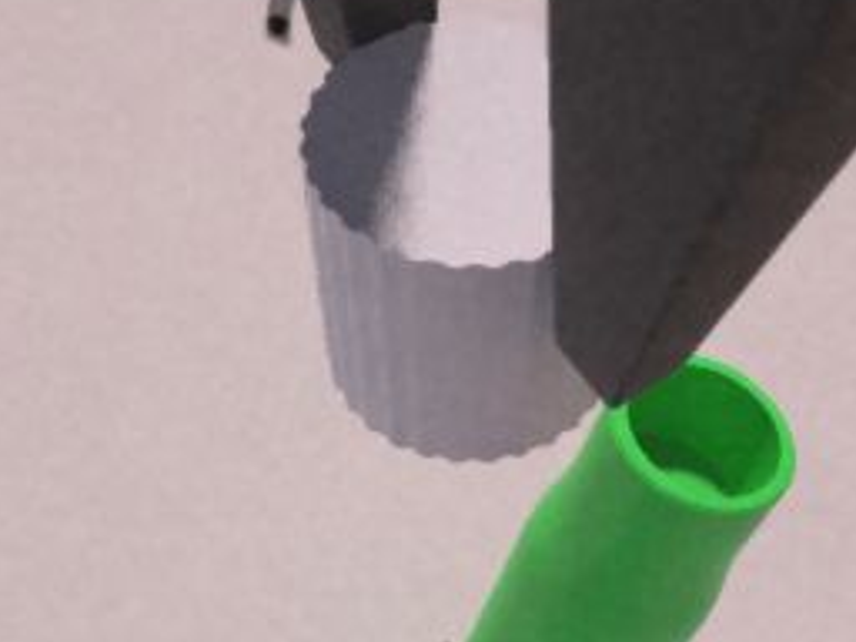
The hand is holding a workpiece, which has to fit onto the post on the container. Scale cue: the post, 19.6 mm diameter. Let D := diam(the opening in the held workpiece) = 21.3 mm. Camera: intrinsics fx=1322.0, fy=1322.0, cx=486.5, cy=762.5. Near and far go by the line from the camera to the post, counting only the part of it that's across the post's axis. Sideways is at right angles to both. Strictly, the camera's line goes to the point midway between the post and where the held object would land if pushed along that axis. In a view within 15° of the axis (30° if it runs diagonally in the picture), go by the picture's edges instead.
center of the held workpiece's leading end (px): [470, 345]
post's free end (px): [705, 429]
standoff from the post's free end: 4.6 mm
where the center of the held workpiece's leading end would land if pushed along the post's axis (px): [457, 380]
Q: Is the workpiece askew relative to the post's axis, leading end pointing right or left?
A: right
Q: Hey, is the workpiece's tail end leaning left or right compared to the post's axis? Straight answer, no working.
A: left
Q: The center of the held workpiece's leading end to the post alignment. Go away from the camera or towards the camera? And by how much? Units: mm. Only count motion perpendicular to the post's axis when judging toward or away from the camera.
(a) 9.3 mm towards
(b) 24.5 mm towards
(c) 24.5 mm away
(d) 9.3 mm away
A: d
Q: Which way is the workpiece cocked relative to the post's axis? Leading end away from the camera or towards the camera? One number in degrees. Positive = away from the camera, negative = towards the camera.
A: 8
